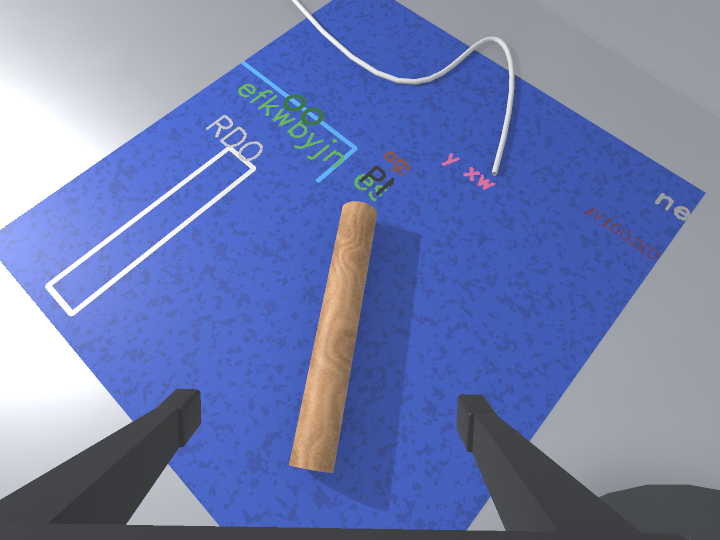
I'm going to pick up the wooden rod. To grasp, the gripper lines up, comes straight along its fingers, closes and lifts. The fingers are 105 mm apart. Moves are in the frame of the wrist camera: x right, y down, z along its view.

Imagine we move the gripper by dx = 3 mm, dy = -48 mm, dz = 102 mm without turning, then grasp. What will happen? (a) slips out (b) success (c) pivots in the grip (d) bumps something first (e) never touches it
b

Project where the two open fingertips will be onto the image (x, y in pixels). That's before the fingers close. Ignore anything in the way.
(265, 282) and (426, 285)

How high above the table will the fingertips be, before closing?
19 mm
